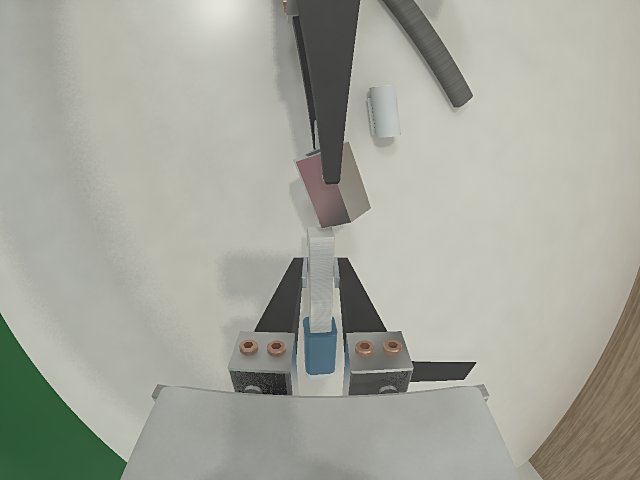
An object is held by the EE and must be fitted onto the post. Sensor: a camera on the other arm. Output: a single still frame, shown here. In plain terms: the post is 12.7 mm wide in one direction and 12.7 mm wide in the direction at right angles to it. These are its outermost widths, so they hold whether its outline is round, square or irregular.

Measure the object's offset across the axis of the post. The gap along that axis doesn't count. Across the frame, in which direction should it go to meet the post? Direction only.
left
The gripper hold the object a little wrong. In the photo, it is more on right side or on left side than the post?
Right side
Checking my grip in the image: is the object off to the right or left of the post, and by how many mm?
Right, 10.9 mm
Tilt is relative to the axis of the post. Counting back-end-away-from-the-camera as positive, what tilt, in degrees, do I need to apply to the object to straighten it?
-2.3 degrees
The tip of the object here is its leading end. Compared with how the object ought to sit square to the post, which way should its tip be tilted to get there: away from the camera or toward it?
Away from the camera
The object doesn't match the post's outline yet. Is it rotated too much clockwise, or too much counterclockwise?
It's rotated too much counterclockwise.
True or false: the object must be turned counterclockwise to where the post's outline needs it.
False
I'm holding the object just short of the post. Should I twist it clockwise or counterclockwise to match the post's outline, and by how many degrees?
Clockwise, 5.2 degrees.
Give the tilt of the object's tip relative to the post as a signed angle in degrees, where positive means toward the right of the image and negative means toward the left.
+20.9°
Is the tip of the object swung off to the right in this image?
Yes.
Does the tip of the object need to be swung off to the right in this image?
No.
